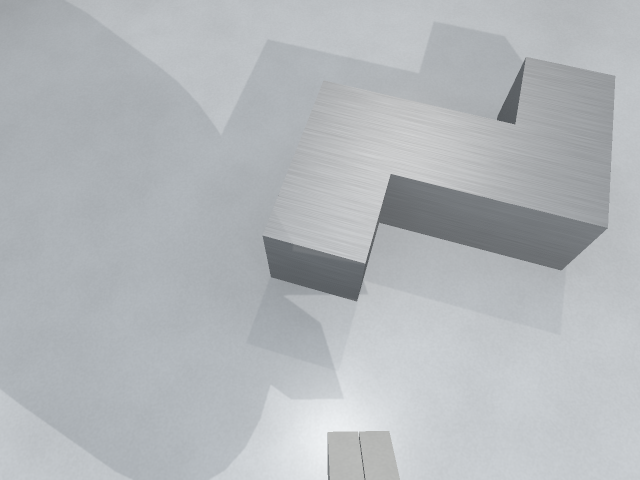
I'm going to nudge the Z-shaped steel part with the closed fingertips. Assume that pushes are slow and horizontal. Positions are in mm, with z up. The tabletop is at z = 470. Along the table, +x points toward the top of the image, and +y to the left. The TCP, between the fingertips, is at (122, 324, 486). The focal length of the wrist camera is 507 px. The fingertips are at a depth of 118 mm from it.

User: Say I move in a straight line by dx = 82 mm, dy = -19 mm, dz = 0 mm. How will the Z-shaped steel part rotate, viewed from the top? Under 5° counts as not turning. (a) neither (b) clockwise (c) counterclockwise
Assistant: b

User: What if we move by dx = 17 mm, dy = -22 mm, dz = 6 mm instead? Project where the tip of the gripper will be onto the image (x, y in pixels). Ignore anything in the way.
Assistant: (450, 373)

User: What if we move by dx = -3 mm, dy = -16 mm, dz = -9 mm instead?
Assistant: (420, 467)

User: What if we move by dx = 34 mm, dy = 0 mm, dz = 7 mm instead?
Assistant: (355, 303)

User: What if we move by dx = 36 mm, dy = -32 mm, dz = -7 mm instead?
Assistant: (467, 311)

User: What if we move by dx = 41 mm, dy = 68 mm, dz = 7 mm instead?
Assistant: (89, 275)
